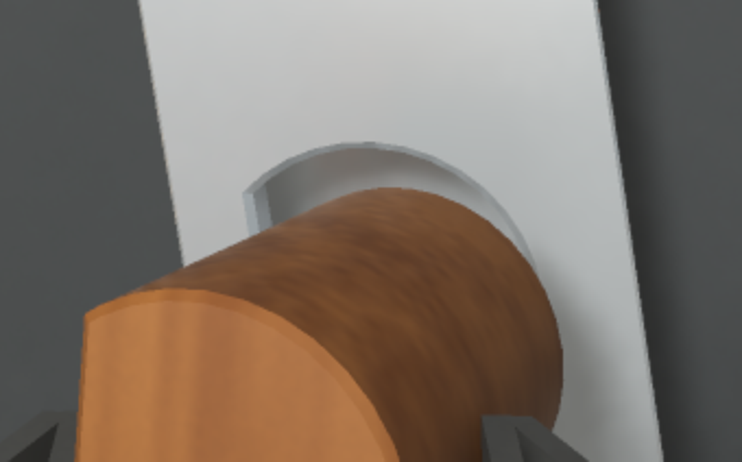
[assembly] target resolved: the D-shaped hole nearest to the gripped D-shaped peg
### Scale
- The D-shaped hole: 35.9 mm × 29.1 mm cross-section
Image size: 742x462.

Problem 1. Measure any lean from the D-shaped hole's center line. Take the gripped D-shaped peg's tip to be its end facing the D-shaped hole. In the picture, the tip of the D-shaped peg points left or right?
right
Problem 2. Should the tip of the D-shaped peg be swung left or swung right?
It should be swung left.
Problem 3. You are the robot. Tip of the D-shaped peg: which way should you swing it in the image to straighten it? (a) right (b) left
b
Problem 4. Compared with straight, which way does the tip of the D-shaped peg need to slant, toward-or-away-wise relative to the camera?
Toward the camera
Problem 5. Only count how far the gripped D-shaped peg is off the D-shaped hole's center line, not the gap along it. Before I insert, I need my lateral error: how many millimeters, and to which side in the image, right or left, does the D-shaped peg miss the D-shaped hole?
4.1 mm, right
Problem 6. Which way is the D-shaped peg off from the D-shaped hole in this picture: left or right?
right
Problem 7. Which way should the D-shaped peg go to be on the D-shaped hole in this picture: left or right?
left
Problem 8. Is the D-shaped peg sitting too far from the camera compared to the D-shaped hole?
No
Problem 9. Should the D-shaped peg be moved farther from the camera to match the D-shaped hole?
Yes
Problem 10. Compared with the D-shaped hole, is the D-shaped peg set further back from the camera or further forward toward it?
Further forward
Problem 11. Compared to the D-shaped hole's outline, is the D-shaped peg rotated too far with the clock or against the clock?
with
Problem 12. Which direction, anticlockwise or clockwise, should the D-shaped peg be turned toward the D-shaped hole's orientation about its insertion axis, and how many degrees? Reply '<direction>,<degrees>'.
anticlockwise,10
